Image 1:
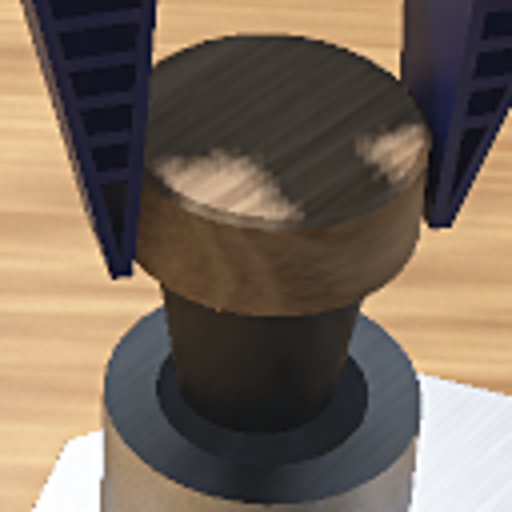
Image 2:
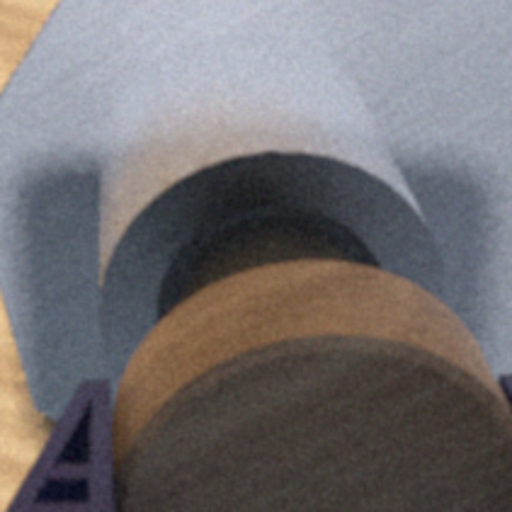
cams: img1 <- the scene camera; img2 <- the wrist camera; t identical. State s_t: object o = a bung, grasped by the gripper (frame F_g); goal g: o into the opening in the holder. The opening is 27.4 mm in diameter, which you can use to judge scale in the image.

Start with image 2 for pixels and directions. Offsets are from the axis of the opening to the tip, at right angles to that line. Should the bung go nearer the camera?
No
